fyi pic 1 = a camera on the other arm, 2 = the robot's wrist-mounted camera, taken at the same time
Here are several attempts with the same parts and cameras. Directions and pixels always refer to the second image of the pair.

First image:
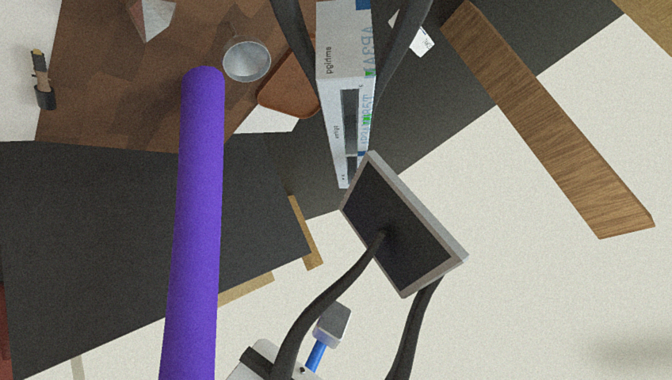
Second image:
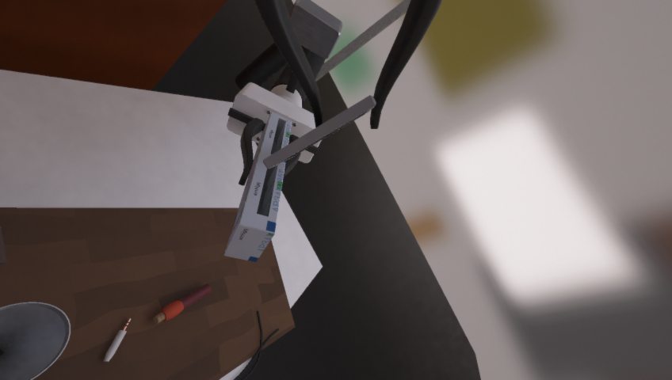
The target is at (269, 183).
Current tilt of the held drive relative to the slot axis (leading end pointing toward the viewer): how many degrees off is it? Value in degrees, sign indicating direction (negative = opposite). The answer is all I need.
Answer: +17
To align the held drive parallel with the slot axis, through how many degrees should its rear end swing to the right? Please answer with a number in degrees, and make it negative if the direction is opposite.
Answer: -30
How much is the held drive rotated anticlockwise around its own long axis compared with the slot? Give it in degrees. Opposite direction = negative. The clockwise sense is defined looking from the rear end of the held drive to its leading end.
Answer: -27
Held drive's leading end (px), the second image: (277, 159)
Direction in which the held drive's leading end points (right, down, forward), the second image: [-0.87, 0.47, 0.17]

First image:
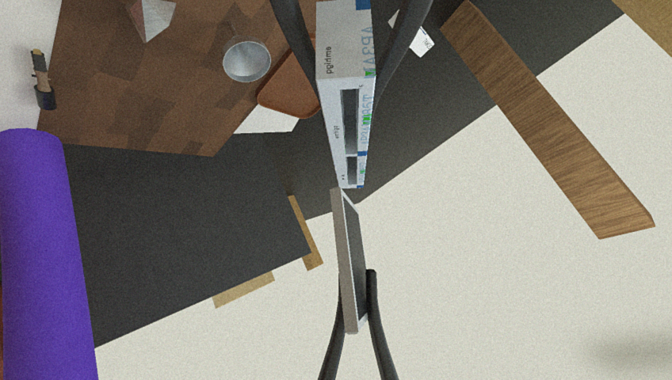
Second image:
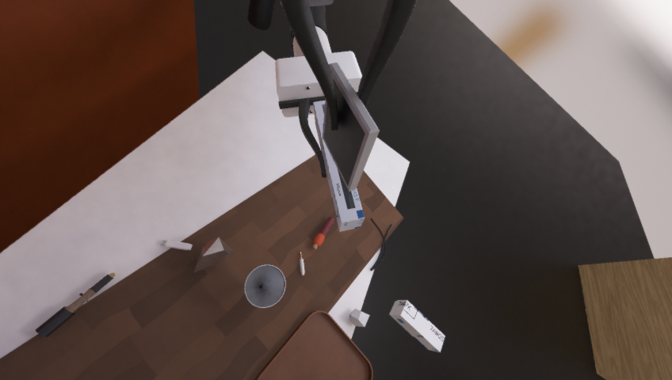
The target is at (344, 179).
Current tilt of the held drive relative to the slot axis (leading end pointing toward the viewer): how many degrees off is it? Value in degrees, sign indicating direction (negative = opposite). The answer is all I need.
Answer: +5
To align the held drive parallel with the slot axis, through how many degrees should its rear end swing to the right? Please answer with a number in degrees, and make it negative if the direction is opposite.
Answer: -4
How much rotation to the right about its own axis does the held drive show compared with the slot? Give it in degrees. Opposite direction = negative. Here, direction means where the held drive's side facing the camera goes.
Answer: +11
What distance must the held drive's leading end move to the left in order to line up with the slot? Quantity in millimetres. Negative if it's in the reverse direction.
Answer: -7.0
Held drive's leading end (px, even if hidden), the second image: (338, 162)
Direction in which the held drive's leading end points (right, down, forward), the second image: [-0.10, 0.43, 0.89]

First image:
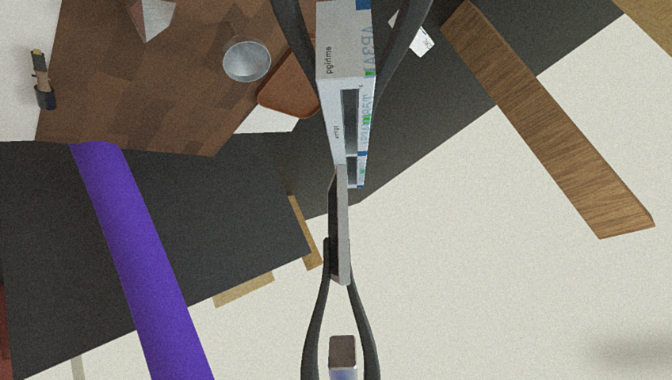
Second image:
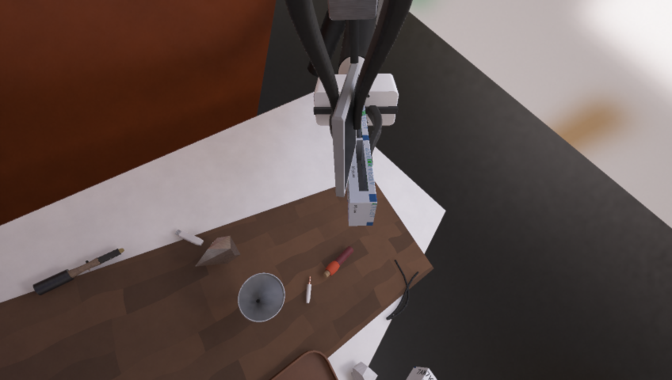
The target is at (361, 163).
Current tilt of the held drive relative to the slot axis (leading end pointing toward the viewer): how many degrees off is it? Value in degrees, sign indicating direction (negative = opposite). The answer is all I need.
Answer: 0
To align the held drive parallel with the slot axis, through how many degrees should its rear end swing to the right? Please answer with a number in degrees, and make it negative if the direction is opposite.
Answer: 0
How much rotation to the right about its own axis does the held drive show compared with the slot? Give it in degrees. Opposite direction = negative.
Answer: -13
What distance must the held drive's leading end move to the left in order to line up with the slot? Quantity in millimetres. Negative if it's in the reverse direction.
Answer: -12.4
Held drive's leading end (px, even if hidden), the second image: (346, 169)
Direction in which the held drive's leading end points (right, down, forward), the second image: [0.03, 0.58, 0.82]

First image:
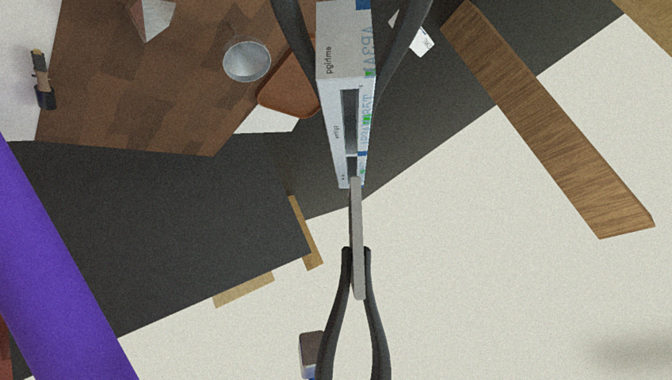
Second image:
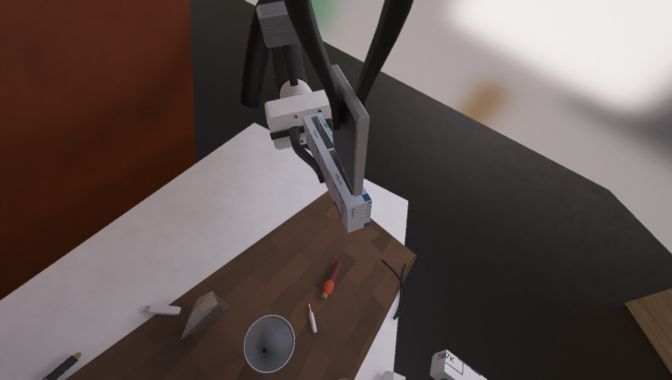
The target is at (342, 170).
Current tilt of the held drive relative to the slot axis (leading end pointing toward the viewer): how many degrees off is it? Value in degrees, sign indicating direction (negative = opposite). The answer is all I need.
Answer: -4
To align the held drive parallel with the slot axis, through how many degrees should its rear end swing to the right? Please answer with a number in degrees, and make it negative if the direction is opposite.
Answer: -1
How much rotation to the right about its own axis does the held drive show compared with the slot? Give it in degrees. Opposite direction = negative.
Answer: -3
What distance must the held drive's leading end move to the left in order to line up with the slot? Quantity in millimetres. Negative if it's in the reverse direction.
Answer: +3.2
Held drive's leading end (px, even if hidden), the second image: (346, 169)
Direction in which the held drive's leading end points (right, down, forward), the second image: [0.03, 0.58, 0.82]

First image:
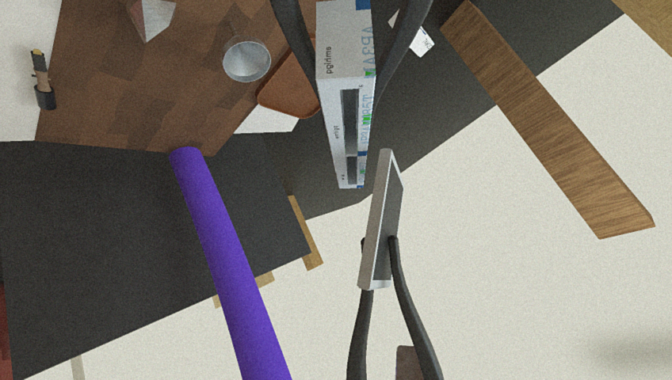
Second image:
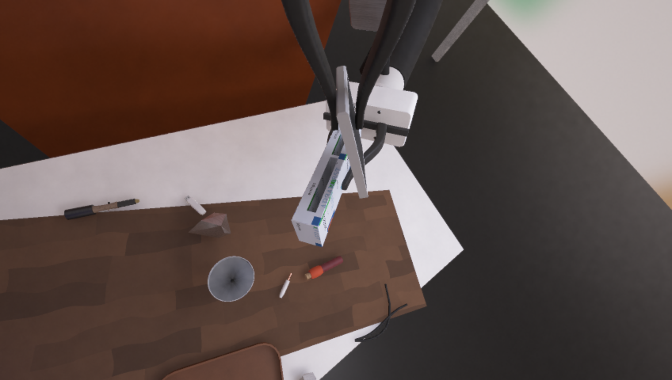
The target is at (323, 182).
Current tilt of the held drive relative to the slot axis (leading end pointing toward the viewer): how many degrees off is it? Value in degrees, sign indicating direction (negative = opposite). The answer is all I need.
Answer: +4
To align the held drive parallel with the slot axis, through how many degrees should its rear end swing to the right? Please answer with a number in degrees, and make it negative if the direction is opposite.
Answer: +12
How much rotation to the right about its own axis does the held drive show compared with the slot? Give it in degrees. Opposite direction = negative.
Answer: +18
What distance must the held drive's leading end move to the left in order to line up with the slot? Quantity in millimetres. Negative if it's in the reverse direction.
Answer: +32.5
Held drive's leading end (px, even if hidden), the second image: (361, 171)
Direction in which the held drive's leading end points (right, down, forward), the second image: [0.24, 0.62, 0.75]

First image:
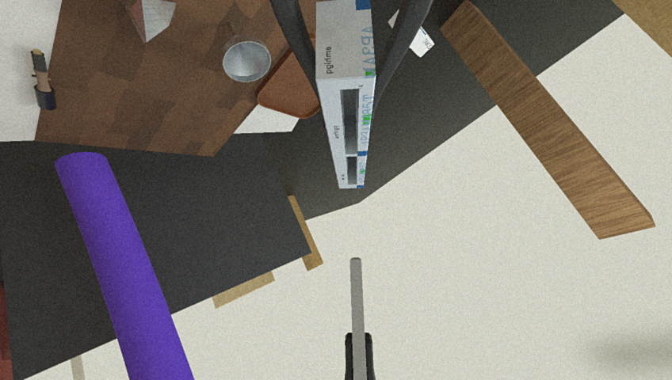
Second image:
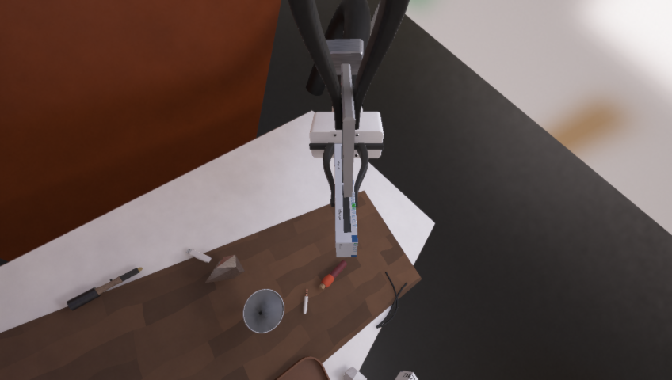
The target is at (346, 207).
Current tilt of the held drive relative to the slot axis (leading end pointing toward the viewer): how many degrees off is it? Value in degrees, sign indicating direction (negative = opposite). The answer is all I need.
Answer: 0
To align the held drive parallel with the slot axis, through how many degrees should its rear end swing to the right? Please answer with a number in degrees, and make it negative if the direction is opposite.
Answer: 0
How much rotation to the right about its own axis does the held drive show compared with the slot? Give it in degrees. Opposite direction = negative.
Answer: 0
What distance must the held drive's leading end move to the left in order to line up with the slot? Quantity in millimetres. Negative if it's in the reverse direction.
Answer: 0.0
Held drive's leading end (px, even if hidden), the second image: (346, 169)
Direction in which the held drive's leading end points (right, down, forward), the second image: [0.03, 0.58, 0.82]
